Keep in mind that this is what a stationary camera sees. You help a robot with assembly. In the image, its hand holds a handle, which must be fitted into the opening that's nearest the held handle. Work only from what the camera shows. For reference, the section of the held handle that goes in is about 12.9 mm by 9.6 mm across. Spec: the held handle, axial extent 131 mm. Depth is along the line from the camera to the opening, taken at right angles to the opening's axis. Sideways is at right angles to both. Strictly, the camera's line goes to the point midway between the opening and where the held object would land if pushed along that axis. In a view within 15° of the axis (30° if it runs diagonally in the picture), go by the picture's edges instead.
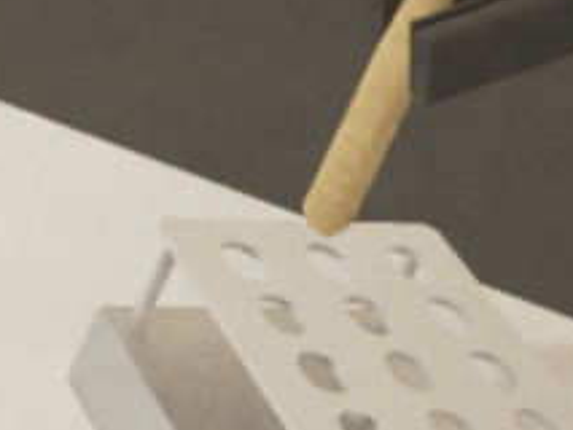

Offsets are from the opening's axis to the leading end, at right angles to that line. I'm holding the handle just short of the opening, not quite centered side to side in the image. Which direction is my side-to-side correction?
Rightward.

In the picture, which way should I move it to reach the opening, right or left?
right

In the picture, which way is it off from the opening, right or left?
left

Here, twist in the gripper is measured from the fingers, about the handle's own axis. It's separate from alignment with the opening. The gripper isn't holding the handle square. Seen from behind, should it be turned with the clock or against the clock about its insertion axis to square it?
It should be turned with the clock.

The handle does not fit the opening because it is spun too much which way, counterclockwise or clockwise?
counterclockwise

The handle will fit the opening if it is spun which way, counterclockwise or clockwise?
clockwise

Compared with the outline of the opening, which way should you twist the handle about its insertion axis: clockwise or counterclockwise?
Twist it clockwise.
